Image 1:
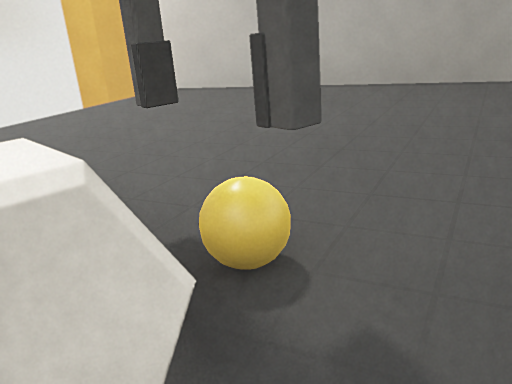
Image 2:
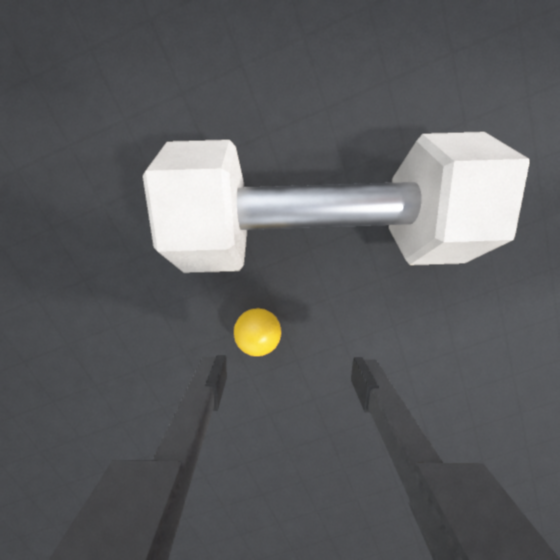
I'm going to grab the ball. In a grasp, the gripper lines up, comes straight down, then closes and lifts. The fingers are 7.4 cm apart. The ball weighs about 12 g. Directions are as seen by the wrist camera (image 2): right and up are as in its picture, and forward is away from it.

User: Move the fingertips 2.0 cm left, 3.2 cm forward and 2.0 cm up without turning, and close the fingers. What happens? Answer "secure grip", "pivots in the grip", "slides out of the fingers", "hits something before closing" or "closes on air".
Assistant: secure grip

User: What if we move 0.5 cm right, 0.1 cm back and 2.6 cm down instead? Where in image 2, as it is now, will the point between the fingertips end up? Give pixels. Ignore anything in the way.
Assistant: (298, 411)

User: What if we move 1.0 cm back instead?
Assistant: (290, 373)
